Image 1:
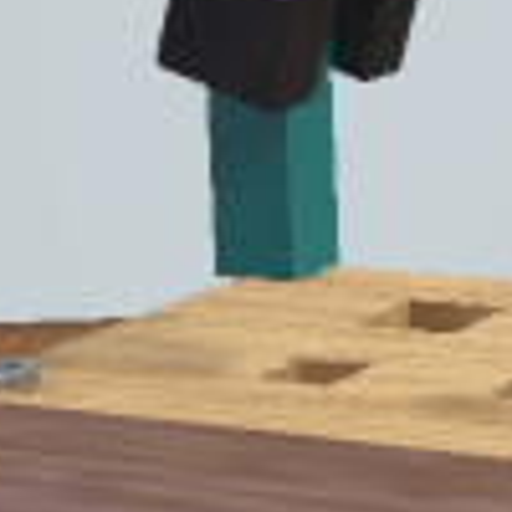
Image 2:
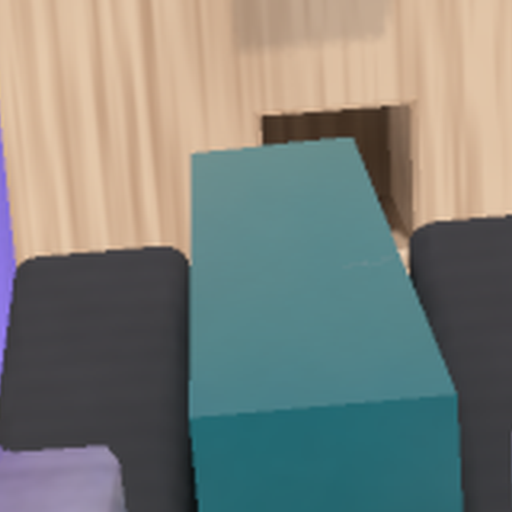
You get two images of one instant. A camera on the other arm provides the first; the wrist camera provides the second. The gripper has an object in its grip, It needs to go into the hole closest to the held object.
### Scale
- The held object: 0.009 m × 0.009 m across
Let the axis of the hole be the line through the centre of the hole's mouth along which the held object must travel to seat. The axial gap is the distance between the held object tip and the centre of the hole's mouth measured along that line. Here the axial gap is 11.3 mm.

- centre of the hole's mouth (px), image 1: [312, 369]
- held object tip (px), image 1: [278, 269]
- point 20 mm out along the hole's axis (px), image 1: [303, 177]
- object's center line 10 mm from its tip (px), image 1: [273, 171]
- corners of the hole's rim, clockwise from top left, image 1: [249, 377], [298, 355], [373, 362], [326, 384]
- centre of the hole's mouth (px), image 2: [339, 184]
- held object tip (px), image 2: [277, 222]
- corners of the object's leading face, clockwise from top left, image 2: [191, 153], [352, 136], [362, 291], [205, 305]
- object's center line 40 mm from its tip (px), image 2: [325, 497]
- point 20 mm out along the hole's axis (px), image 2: [367, 271]
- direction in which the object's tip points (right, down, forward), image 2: [0.06, -0.34, 0.94]
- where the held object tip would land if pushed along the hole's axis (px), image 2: [269, 178]
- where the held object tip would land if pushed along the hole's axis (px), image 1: [283, 379]

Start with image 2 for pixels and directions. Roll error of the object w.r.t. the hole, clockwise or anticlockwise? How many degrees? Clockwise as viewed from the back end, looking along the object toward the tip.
anticlockwise, 1 deg
